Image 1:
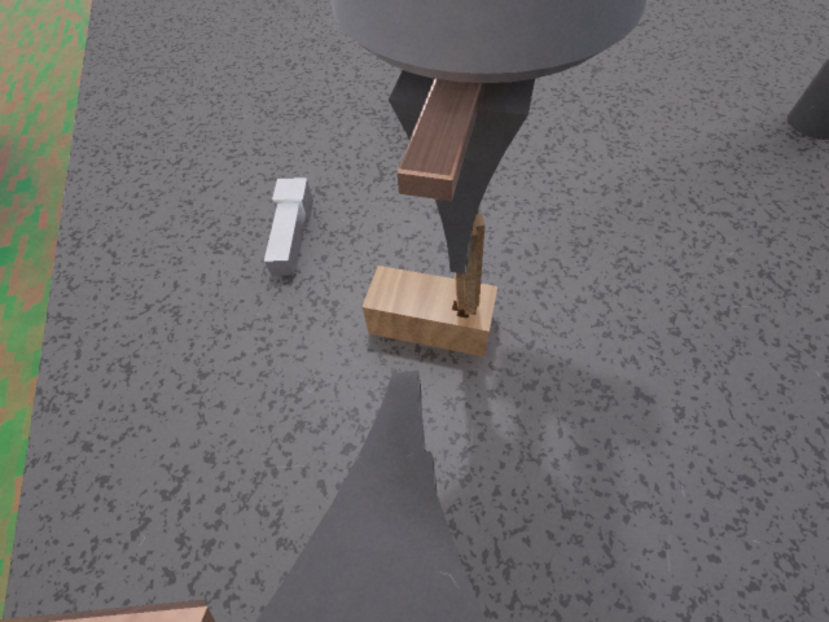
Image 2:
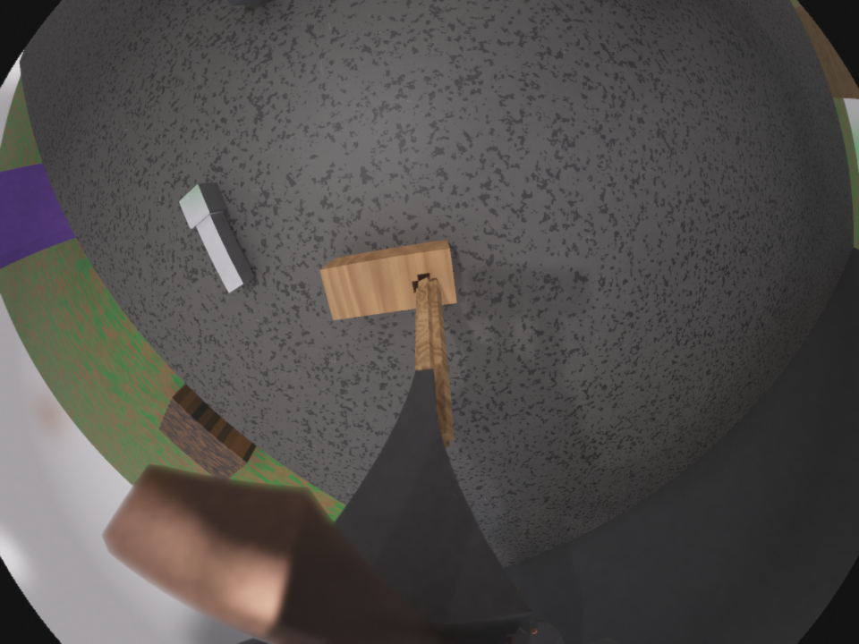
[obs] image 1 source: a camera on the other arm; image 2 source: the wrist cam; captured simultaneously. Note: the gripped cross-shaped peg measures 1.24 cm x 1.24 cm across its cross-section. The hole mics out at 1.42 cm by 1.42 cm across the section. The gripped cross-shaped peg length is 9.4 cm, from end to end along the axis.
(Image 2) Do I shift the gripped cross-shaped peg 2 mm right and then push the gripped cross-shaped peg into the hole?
Not yet. That move goes the wrong way. Swing the gripped cross-shaped peg's back end 15 degrees toward the camera, pivoting on its leading end. Roll it 21 degrees clockwise, as seen from its back end. Move the gripped cross-shaped peg 2 mm left. Then guide it straight in.
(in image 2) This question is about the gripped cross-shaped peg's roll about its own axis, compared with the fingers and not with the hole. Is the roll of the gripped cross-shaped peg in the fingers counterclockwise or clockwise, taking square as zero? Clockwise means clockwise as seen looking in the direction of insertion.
counterclockwise
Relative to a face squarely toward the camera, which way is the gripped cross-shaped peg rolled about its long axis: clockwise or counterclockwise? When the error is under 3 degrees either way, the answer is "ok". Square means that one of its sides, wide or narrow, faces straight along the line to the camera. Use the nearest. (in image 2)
counterclockwise
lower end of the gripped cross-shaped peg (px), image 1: [467, 303]
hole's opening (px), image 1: [464, 307]
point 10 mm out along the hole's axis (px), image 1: [465, 297]
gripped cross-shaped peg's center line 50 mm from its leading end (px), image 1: [467, 268]
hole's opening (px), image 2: [425, 285]
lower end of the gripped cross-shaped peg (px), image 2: [428, 287]
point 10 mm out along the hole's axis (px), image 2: [425, 291]
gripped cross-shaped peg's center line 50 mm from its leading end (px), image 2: [430, 350]
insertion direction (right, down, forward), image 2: [0.00, -0.41, 0.91]
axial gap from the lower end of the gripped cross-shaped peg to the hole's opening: 4 mm
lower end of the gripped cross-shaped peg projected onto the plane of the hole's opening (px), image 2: [428, 285]
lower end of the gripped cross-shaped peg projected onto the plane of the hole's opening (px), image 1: [467, 307]
